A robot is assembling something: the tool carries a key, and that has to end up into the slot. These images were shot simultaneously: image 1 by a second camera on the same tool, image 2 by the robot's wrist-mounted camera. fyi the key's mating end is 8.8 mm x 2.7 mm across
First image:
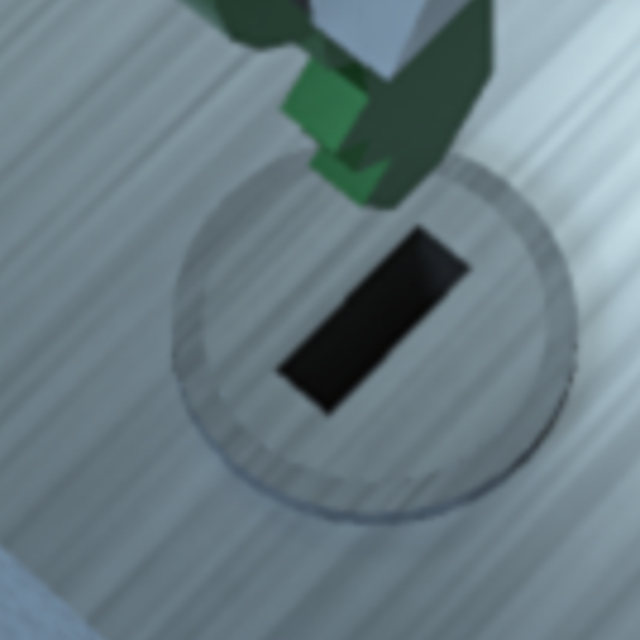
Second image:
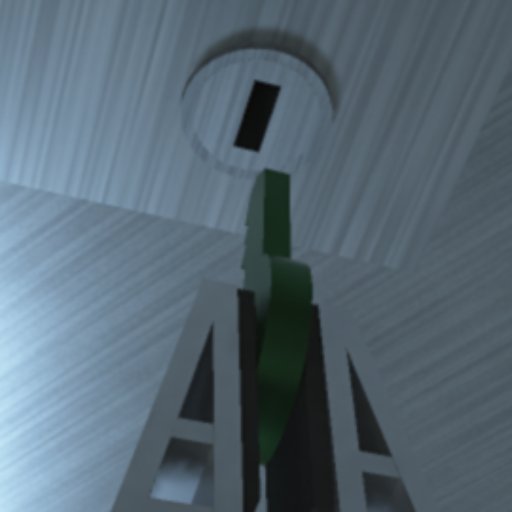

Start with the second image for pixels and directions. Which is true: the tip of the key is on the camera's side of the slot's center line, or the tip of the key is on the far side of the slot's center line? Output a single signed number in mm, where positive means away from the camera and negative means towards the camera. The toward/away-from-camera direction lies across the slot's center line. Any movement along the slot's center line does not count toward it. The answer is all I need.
-0.3

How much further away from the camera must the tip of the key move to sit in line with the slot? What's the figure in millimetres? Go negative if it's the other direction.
0.3

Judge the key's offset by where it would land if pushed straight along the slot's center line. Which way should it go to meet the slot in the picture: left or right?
Left

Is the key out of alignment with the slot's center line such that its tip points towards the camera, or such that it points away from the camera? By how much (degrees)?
away, 0.5 degrees
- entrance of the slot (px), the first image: [374, 319]
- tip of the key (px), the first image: [392, 165]
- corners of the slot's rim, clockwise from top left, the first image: [417, 223], [473, 268], [329, 418], [273, 371]
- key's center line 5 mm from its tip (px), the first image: [388, 105]
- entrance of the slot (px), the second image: [256, 116]
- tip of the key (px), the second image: [265, 188]
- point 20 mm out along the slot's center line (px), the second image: [260, 217]
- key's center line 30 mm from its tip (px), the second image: [261, 378]
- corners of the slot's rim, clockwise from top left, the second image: [254, 79], [281, 86], [259, 152], [232, 146]
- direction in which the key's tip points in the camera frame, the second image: [-0.03, -0.63, 0.77]
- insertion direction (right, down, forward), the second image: [-0.06, -0.64, 0.77]
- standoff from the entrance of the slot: 15.2 mm
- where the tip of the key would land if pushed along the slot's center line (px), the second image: [262, 113]
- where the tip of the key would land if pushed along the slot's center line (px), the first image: [392, 318]
